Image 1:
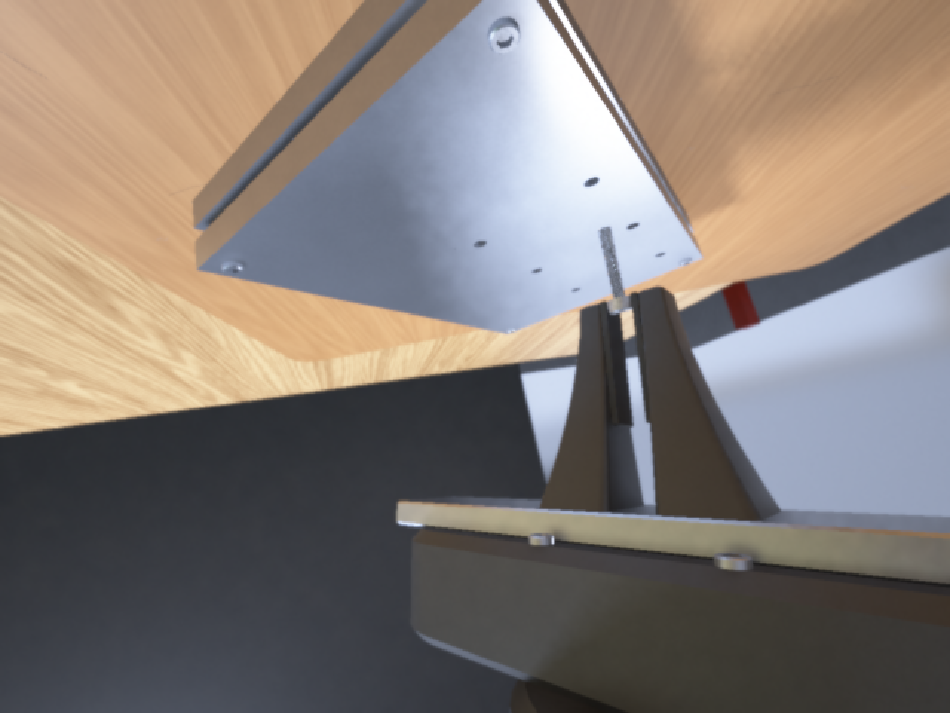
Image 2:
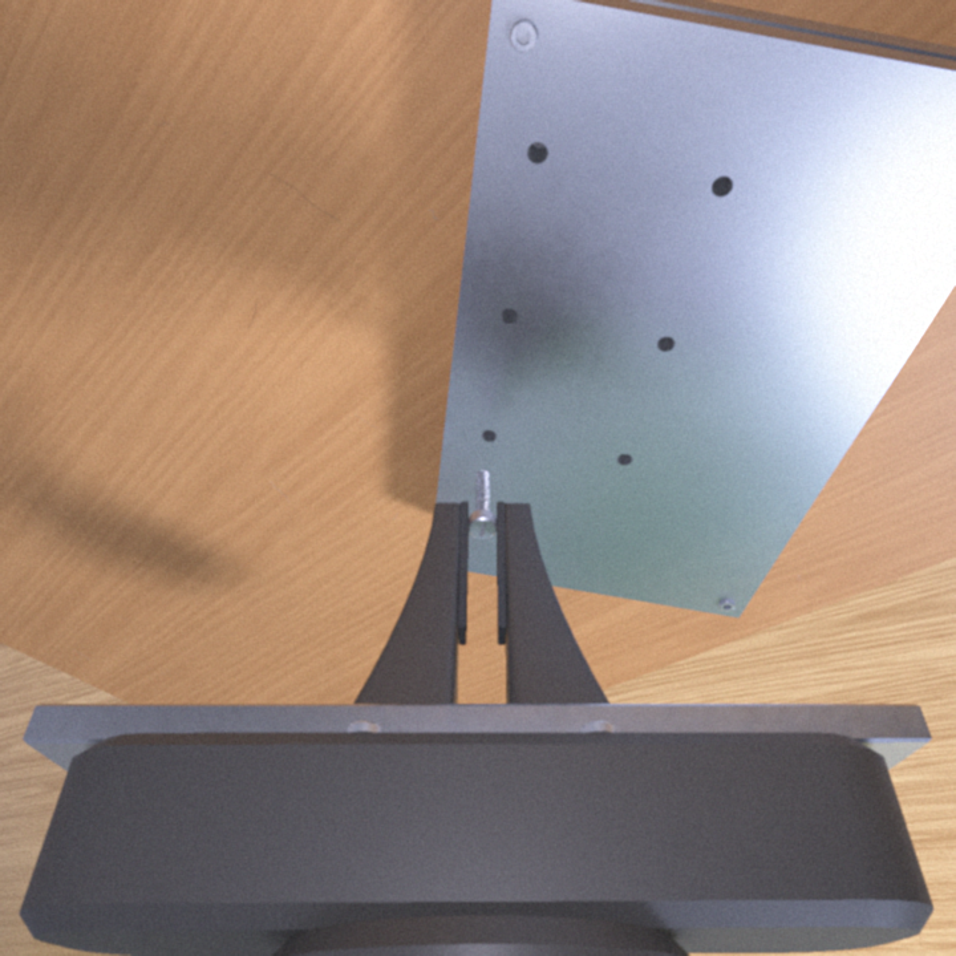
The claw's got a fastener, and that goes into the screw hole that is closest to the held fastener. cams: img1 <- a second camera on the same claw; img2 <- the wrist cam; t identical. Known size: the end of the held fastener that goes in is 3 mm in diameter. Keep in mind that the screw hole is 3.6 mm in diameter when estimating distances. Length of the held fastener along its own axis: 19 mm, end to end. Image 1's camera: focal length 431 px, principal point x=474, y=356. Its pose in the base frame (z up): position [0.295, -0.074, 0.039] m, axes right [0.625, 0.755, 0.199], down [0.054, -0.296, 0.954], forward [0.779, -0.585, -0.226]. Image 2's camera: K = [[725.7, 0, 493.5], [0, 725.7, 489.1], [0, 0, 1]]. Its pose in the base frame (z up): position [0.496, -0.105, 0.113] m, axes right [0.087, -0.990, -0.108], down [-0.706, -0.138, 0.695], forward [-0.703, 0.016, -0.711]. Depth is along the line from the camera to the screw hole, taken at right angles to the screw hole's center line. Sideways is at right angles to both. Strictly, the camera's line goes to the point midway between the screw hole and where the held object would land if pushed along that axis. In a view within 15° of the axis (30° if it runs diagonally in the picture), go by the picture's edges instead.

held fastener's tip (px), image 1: x=604, y=228
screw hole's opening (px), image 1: x=591, y=182
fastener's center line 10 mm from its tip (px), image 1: x=614, y=272
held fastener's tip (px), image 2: x=482, y=474
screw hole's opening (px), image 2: x=489, y=436
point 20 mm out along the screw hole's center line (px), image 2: x=478, y=496
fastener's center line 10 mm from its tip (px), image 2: x=482, y=502
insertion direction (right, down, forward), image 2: [0.11, -0.69, 0.71]
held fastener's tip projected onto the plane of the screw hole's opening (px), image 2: x=489, y=439
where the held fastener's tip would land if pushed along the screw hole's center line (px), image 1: x=589, y=180
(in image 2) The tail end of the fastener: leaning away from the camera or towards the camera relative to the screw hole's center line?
towards
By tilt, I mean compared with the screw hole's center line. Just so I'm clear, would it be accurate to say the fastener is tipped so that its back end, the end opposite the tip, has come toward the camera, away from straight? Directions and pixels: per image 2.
Yes
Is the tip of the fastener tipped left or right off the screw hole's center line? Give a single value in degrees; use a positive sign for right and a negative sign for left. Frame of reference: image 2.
-6
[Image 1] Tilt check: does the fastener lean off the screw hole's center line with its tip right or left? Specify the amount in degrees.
4 deg right
